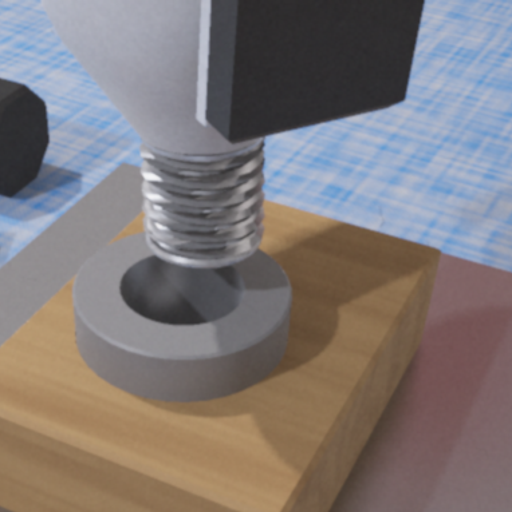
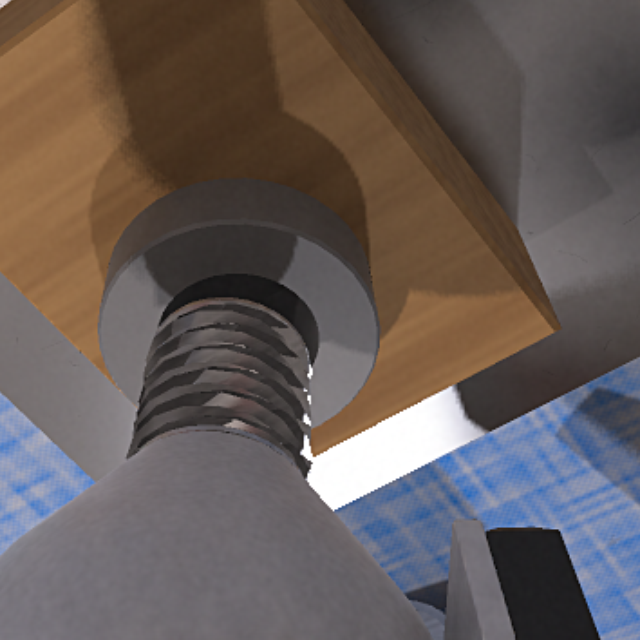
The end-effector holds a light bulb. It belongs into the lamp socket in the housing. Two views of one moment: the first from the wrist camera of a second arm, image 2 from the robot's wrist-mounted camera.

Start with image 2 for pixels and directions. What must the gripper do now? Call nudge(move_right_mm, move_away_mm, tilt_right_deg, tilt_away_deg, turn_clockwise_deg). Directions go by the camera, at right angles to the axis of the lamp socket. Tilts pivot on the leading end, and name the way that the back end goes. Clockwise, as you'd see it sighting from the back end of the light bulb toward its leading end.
nudge(0.9, 3.7, 3, -1, 0)
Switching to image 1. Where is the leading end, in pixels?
(204, 239)
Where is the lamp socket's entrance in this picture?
(182, 286)
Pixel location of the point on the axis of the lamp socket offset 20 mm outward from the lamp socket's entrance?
(184, 161)
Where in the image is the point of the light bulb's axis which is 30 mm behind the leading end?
(200, 23)
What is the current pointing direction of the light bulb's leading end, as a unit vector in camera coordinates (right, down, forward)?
[0.02, 0.77, 0.64]
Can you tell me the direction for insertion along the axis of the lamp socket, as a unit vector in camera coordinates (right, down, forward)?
[-0.03, 0.73, 0.68]
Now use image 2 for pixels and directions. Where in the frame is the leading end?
(229, 357)
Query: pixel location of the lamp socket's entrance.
(238, 340)
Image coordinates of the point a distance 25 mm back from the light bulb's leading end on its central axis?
(206, 594)
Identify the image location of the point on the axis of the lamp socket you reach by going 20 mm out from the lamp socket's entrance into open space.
(236, 497)
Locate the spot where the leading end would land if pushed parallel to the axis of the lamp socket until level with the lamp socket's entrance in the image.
(230, 313)
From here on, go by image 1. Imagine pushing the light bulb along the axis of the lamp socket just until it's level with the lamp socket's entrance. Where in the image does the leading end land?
(202, 277)
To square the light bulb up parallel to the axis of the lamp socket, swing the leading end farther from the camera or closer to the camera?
Farther
